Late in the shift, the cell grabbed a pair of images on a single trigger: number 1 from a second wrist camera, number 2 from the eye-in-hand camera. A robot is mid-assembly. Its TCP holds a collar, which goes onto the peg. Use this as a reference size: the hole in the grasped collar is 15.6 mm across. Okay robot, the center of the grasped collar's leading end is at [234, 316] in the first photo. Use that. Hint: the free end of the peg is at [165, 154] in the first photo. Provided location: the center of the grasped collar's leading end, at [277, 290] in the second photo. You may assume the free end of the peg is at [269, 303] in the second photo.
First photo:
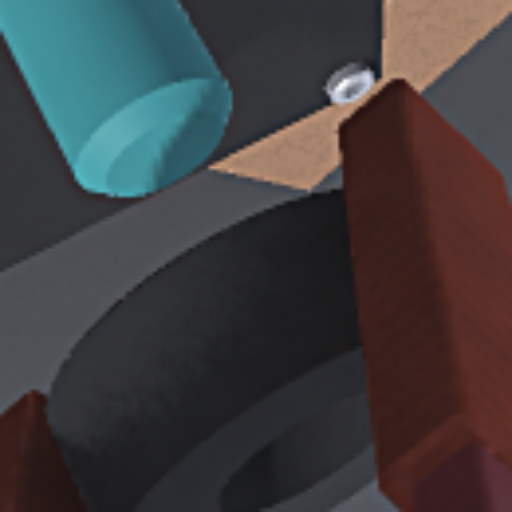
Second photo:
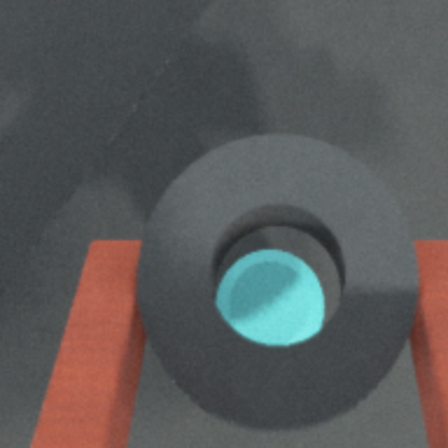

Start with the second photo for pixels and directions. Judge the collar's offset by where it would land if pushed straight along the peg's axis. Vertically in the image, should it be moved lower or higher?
Higher

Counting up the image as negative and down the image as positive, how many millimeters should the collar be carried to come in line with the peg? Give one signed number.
-0.8 mm

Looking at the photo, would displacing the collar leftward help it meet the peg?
Yes

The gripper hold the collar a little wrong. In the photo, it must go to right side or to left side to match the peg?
Left side
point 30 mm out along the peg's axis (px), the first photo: [345, 484]
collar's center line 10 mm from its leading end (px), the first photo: [296, 431]
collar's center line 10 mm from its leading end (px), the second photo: [277, 275]
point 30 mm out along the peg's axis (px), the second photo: [268, 259]
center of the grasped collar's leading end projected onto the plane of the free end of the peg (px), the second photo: [277, 309]
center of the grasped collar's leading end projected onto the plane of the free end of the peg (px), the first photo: [151, 161]
